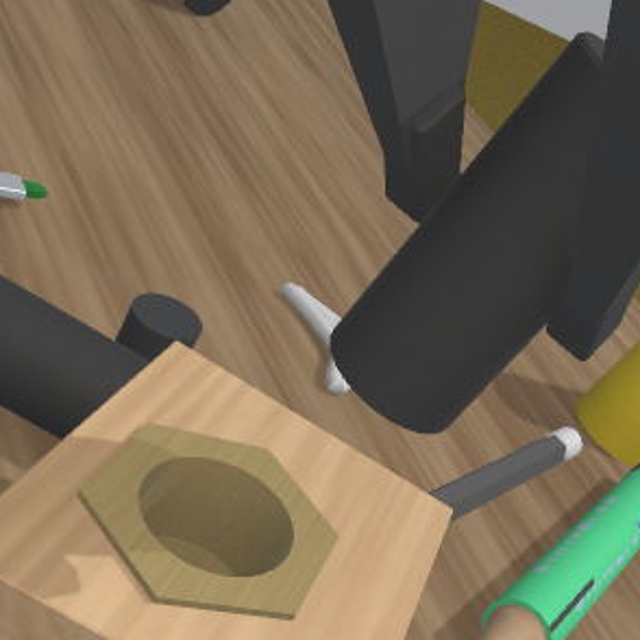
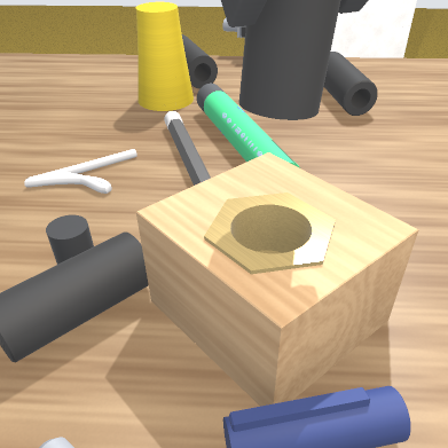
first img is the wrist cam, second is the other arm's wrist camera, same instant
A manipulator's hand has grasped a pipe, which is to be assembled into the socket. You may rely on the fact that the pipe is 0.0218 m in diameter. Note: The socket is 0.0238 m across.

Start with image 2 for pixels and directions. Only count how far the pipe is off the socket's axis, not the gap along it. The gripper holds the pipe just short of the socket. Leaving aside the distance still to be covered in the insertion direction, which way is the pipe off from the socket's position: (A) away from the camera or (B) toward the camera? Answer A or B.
A
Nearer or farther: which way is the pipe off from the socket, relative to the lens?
Farther
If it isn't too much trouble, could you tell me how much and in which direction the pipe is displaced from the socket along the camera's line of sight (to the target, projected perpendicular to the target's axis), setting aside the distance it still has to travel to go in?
14.8 mm away from the camera
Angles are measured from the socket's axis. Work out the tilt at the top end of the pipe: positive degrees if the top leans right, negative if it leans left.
+4.6°
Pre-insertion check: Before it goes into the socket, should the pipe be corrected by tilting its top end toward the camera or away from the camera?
Its top end should be tilted 6.3° toward the camera.
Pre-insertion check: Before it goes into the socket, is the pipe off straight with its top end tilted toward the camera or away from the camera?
Its top end is tilted 6.3° away from the camera.
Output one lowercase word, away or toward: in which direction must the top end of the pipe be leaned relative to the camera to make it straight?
toward
